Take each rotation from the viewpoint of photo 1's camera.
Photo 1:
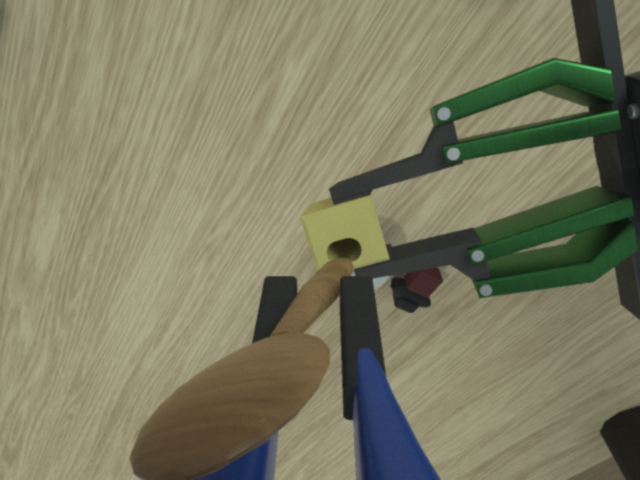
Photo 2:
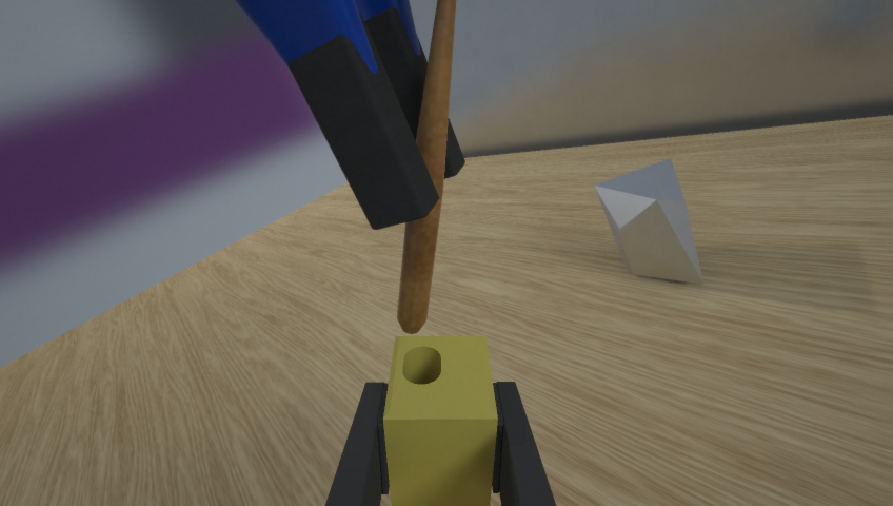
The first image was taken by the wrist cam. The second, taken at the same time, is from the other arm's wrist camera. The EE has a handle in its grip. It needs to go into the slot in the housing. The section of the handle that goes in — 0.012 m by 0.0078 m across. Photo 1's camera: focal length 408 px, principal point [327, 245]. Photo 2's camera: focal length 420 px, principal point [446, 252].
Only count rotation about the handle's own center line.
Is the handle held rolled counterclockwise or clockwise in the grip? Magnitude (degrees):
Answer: 16° counterclockwise

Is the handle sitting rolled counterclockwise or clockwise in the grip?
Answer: Counterclockwise
